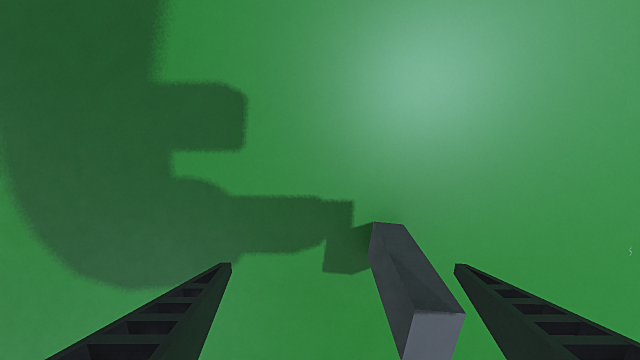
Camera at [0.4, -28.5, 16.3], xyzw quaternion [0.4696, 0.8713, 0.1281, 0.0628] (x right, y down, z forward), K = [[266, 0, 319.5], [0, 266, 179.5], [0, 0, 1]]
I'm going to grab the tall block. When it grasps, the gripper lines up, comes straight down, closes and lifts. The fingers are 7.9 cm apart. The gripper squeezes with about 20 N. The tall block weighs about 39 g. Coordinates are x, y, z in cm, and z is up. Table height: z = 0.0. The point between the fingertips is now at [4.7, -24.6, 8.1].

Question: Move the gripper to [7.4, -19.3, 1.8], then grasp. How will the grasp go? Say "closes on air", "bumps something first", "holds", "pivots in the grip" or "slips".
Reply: holds

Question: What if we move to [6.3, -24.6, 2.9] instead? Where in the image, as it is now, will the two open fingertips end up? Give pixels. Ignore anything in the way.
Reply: [245, 233] and [388, 234]

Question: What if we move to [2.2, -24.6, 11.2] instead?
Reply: [241, 270] and [594, 271]

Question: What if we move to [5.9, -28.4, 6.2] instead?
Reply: [147, 218] and [341, 219]
